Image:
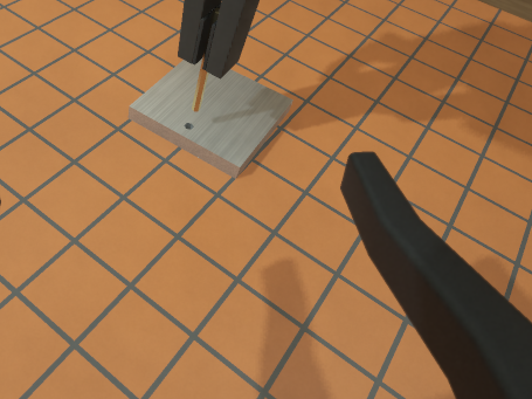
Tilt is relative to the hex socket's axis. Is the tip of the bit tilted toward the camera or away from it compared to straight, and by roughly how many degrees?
Away from the camera, 2.1°
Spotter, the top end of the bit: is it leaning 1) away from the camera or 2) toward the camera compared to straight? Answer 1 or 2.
2
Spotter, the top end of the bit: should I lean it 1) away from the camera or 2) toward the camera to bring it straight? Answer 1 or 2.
1
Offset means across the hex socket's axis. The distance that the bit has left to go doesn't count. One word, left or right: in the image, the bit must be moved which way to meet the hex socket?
left
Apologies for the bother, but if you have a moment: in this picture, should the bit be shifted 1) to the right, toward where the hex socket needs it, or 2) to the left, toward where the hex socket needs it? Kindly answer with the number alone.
2
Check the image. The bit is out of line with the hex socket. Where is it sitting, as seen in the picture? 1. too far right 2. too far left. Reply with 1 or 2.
1
